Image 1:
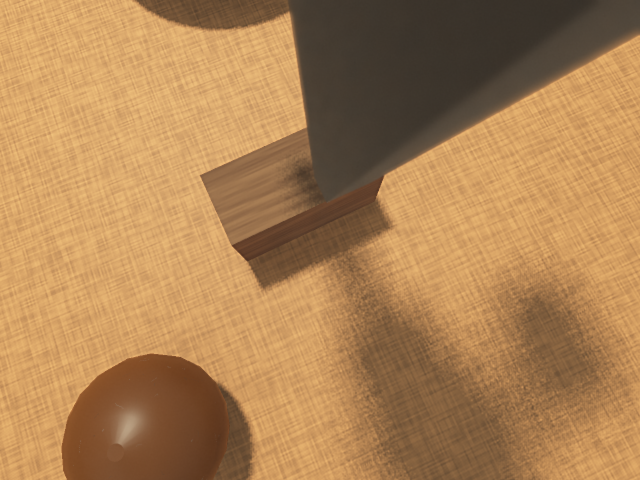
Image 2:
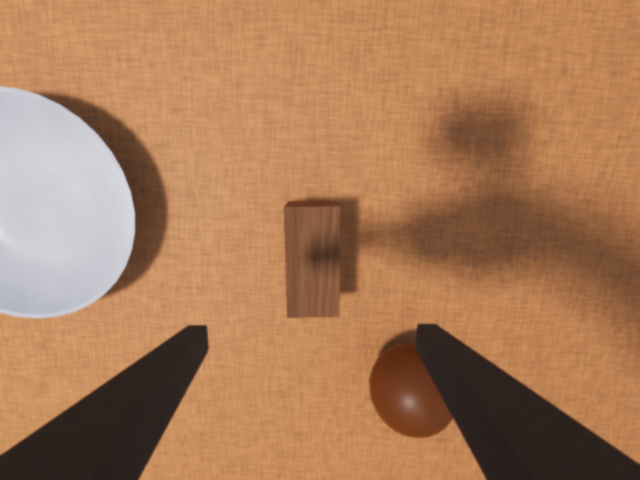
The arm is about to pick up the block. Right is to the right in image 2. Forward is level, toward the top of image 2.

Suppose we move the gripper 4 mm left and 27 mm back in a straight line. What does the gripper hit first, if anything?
Nothing
